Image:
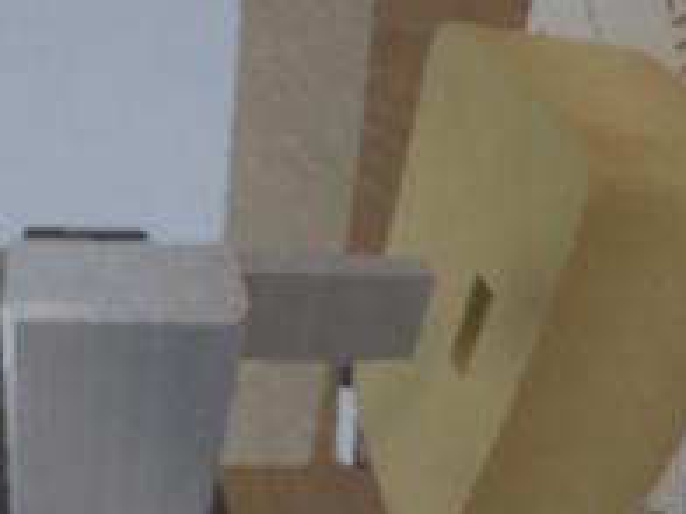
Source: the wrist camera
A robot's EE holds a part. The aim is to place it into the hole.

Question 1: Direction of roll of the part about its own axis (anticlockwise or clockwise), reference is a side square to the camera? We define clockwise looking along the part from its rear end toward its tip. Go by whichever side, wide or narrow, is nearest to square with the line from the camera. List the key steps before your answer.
Across its tip, its midline runs from (406,350) to (431,266)
Square to the camera, that would run from (417,361) to (419,258)
So it's rolled about 36° clockwise
Final answer: clockwise
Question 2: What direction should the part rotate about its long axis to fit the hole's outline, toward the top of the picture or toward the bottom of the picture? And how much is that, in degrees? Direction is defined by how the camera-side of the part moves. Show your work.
Across its tip, its midline runs from (406,350) to (431,266)
Matched to the hole, that would run from (406,350) to (431,266)
So it's rolled about 0°
Final answer: 0 deg
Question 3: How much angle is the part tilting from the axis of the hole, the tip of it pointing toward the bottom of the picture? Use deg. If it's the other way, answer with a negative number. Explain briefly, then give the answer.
Tip at (419,309)
30 mm back along its center line: (268,307)
If it were straight, that would be at (268,307)
The difference has a component of 0.0 px toward the bottom of the picture
At about 5.5 px/mm, that's 0.0 / 5.5 = 0.0 mm
Its rear end leans asin(0.0 / 30) = 0° that way
Final answer: 0
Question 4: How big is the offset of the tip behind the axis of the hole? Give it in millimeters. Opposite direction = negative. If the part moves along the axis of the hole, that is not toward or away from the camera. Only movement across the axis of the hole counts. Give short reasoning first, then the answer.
Tip at (419,309), hole at (470,327)
Gap along the axis ≈ 11.3 mm
Pushed straight in, it lands at (470,310)
Its miss has a component of 0.3 px away from the viewer
Scale that way ≈ 2.29 px/mm
Offset = 0.3 / 2.29 = 0.1 mm
Final answer: +0.1
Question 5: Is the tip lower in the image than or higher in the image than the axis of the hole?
higher
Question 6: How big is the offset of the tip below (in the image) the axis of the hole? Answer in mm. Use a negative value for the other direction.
-3.4
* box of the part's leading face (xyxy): [401, 256, 437, 360]
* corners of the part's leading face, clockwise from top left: (425,256), (437,276), (411,360), (401,339)
